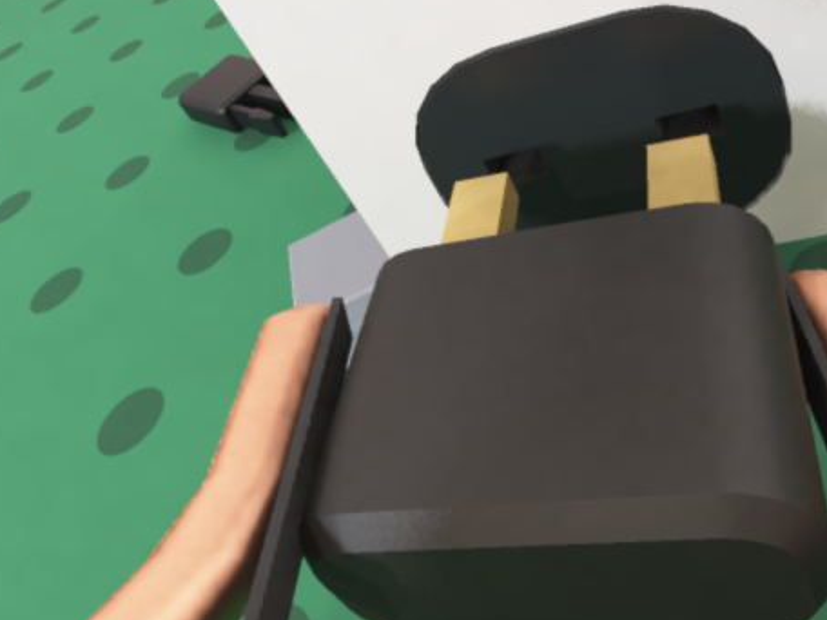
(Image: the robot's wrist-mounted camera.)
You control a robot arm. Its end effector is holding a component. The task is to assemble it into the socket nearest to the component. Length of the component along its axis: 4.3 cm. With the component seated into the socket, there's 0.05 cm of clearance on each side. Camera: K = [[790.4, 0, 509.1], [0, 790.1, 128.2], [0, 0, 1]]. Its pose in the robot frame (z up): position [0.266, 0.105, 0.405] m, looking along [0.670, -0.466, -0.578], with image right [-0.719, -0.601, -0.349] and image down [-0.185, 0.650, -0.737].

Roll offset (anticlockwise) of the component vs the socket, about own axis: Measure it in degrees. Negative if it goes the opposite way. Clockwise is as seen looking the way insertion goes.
-1
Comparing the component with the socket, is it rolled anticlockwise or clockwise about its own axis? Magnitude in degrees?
1° clockwise
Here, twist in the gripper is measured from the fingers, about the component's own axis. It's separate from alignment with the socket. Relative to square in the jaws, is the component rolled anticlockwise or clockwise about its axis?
Anticlockwise
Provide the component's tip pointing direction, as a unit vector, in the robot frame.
[0.55, -0.84, -0.02]
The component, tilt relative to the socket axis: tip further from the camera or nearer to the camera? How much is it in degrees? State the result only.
0°
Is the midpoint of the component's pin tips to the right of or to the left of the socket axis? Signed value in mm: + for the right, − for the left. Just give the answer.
-2.4
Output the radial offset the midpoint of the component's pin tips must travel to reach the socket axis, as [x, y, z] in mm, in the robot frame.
[-0.8, -0.6, -5.5]
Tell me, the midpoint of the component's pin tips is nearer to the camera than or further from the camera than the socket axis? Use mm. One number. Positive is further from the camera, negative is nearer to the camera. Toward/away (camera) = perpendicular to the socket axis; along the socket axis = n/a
-5.0
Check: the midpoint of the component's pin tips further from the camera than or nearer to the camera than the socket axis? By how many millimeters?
5.0 mm nearer
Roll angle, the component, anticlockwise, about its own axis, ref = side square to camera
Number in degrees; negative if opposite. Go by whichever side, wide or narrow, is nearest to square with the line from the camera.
20
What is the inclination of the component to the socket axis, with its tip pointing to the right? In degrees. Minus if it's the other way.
3
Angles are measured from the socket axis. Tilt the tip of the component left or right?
Left
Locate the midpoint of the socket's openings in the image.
(600, 148)
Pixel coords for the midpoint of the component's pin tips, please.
(580, 169)
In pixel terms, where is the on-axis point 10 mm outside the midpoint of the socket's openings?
(603, 205)
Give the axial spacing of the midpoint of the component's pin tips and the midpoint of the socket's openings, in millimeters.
9.4
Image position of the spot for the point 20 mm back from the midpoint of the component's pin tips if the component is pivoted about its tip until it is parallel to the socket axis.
(583, 318)
